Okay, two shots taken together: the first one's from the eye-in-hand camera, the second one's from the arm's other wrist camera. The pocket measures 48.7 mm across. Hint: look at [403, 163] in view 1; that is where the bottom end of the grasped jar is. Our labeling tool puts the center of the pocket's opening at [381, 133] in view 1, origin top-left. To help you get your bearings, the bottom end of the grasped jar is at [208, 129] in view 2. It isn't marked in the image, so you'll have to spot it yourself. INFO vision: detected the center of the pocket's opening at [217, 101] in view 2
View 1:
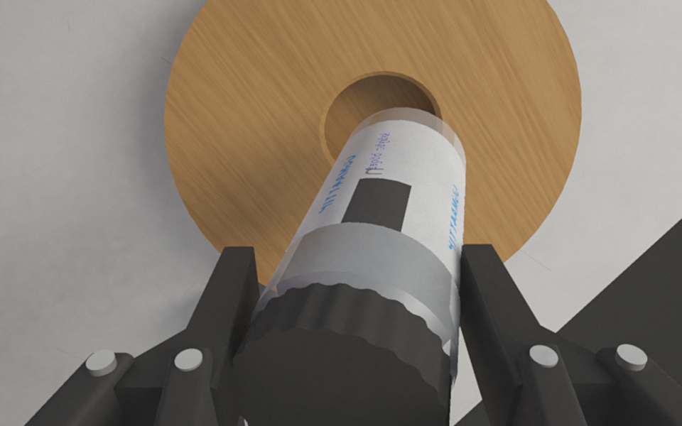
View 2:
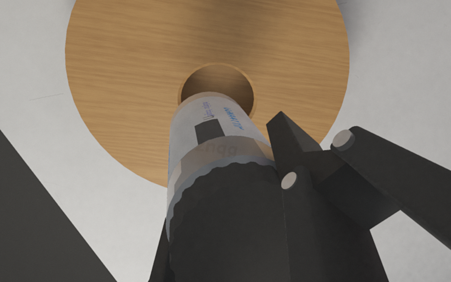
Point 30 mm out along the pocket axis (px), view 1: [387, 162]
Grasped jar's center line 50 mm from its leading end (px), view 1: [382, 237]
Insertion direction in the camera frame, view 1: [0.00, -0.51, 0.86]
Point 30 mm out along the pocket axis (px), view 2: [216, 122]
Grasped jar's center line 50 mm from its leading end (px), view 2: [220, 163]
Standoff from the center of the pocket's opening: 29.9 mm
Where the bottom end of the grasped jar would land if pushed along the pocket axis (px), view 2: [210, 107]
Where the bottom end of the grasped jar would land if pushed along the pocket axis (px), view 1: [395, 134]
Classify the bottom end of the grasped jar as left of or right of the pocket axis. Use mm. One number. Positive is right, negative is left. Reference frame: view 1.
6.0
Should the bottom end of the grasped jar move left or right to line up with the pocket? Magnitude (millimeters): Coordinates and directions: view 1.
Left, 6.0 mm
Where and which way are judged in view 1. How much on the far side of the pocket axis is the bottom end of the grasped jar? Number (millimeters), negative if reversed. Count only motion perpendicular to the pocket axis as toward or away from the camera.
2.1
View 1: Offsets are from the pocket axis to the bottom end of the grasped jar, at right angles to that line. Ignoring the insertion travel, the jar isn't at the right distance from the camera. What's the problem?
It's too far from the camera.
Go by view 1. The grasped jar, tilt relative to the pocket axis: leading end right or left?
Right
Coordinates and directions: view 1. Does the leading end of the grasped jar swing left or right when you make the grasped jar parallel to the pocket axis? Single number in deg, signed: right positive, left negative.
-13
